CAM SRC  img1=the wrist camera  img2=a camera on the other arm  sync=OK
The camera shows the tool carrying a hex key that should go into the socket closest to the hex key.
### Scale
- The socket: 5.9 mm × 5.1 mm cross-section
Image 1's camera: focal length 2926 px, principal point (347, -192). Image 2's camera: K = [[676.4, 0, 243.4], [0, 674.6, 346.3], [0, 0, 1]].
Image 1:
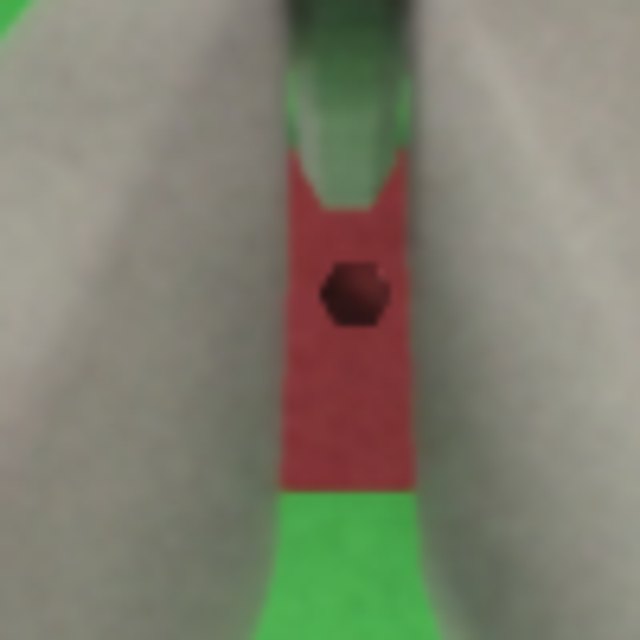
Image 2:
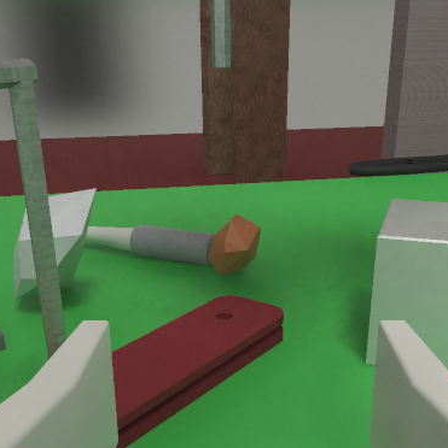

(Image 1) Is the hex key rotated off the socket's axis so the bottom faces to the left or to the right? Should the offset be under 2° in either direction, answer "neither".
neither
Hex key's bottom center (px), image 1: (347, 166)
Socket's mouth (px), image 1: (355, 294)
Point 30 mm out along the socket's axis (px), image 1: (356, 249)
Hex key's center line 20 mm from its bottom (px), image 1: (347, 104)
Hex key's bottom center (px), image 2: (221, 67)
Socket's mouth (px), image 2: (224, 316)
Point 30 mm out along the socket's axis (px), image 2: (222, 223)
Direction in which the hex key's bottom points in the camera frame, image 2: [0.00, 0.89, 0.45]
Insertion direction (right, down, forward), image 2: [0.00, 0.89, 0.45]
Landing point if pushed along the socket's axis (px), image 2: (224, 317)
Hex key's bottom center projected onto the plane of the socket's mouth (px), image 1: (347, 302)
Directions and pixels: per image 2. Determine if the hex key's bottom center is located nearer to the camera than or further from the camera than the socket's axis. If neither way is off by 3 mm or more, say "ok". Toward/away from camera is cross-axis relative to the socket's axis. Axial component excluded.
ok
